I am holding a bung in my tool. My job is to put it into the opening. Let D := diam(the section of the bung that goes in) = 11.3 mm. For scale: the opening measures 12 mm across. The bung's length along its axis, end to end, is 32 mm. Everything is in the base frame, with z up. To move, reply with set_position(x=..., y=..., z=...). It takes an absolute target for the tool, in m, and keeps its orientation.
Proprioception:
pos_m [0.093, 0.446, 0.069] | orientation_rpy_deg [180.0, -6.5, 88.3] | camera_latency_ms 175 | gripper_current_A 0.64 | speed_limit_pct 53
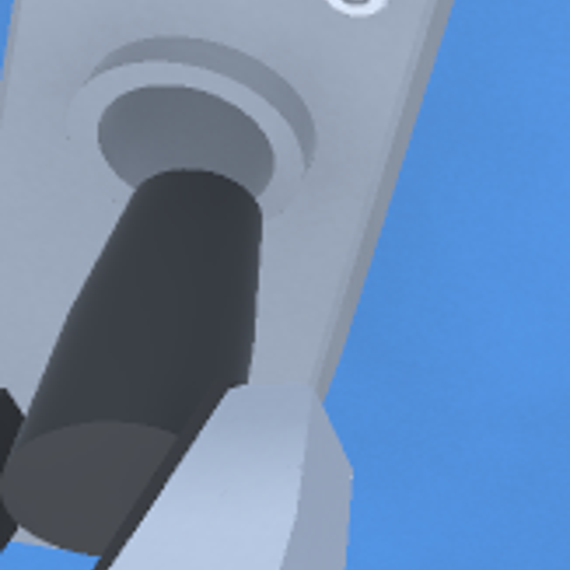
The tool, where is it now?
[0.093, 0.446, 0.069]

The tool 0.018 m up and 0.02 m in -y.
set_position(x=0.093, y=0.426, z=0.087)

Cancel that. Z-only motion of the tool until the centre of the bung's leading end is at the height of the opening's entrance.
set_position(x=0.093, y=0.446, z=0.066)
